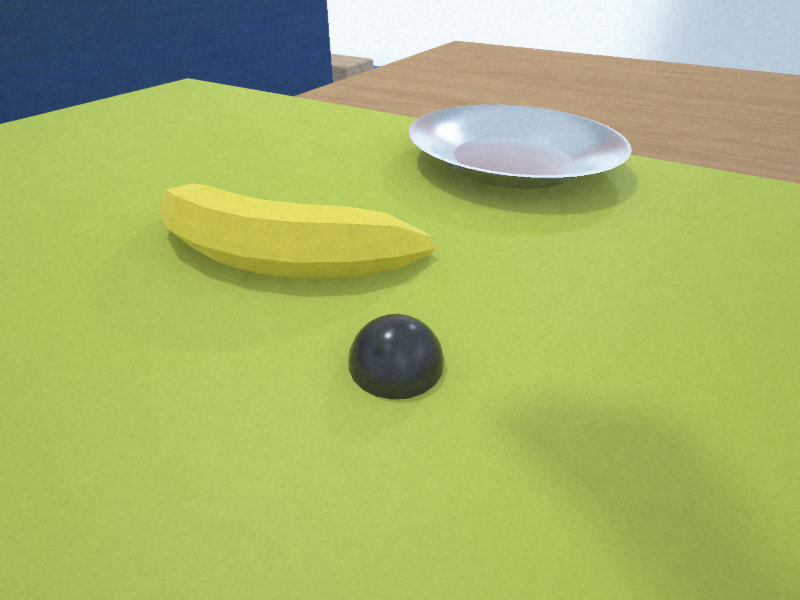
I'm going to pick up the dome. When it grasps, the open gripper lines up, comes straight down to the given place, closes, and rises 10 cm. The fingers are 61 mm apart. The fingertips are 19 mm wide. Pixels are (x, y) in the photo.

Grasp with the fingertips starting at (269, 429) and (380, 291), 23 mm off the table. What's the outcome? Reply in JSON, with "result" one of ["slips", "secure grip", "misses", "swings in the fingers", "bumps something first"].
{"result": "misses"}
